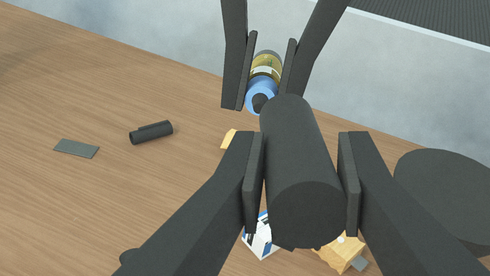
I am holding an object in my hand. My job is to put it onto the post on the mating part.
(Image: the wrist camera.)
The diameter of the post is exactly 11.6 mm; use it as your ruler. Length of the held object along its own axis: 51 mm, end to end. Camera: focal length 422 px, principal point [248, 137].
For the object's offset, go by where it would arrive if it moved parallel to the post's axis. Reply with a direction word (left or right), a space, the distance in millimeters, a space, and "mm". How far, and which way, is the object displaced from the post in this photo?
right 9 mm
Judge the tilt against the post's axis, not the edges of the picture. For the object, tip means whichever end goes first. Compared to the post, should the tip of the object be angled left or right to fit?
Right.
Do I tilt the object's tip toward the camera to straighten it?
No.
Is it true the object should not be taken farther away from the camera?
Yes
